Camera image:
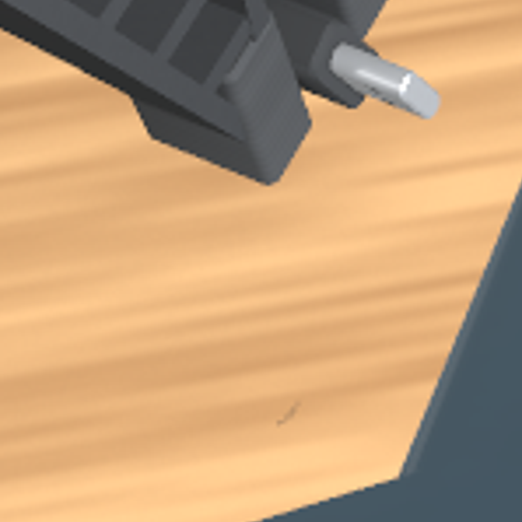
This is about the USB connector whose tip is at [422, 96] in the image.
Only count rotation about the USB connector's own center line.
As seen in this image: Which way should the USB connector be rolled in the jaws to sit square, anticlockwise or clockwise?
clockwise
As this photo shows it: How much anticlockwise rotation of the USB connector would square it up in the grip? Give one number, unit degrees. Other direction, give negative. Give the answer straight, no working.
-17.1
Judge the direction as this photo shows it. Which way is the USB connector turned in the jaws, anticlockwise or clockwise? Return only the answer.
anticlockwise
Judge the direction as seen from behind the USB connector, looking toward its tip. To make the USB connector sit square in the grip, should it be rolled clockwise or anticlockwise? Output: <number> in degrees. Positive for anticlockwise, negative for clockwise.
17.1
